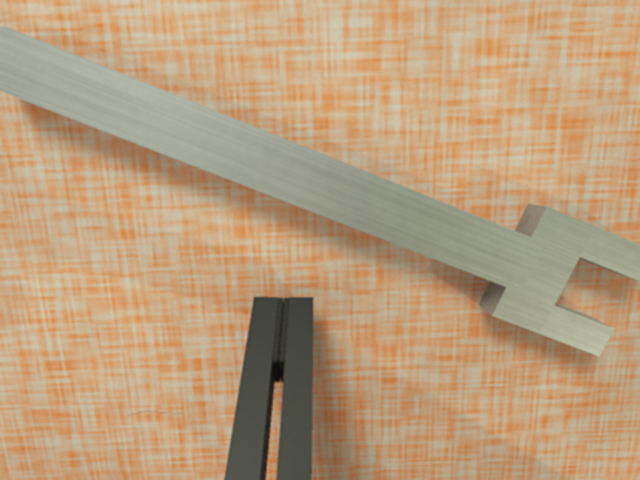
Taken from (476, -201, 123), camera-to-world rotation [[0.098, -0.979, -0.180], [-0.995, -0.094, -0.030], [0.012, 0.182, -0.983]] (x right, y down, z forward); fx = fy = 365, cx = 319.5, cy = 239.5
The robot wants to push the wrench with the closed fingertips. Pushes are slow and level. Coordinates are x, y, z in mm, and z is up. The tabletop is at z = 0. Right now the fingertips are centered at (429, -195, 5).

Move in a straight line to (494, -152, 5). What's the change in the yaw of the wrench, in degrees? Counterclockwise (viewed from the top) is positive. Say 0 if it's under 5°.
-11

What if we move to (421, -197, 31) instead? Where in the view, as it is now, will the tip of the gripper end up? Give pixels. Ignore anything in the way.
(283, 370)

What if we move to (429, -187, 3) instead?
(262, 305)

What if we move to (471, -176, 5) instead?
(237, 178)
